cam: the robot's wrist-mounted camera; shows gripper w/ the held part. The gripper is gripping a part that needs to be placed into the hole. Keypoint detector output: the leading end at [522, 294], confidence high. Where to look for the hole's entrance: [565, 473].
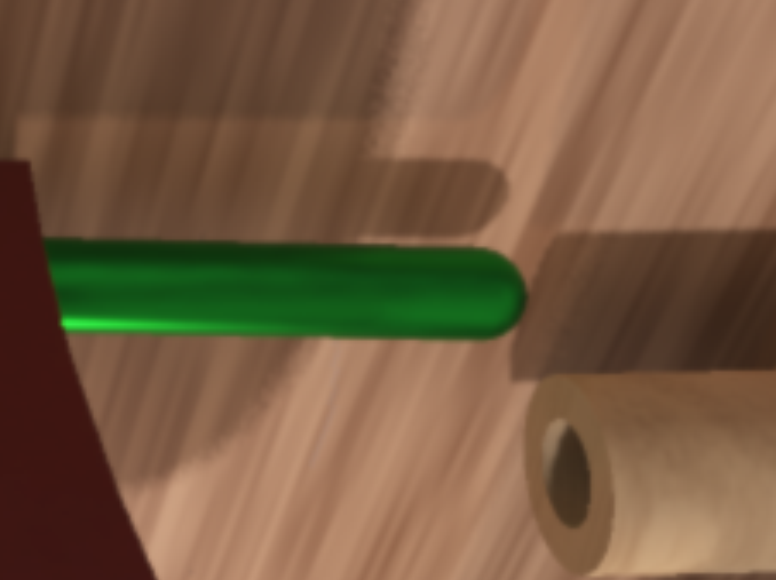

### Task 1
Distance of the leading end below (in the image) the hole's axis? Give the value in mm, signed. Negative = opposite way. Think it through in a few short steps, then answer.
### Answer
Leading end at [522, 294], hole at [565, 473]
Gap along the axis ≈ 4.3 mm
Pushed straight in, it lands at [570, 293]
Its miss has a component of 180.4 px up in the image
Scale that way ≈ 11.6 px/mm
Offset = 180.4 / 11.6 = 15.6 mm
So: -15.6
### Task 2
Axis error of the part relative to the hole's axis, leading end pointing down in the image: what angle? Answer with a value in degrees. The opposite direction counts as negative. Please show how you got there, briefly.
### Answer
Leading end at [522, 294]
30 mm back along its center line: [183, 287]
If it were straight, that would be at [182, 300]
The difference has a component of 12.5 px up in the image
At about 11.57 px/mm, that's 12.5 / 11.57 = 1.1 mm
Its back end leans asin(1.1 / 30) = 2° that way, so its leading end points down in the image
So: +2
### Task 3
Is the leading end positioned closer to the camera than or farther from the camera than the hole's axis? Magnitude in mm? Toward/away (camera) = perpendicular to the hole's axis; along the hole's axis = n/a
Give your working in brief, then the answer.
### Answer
Leading end at [522, 294], hole at [565, 473]
Gap along the axis ≈ 4.3 mm
Pushed straight in, it lands at [570, 293]
Its miss has a component of 24.7 px closer to the camera
Scale that way ≈ 5.13 px/mm
Offset = 24.7 / 5.13 = 4.8 mm
So: closer, 4.8 mm
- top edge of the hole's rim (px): [559, 419]
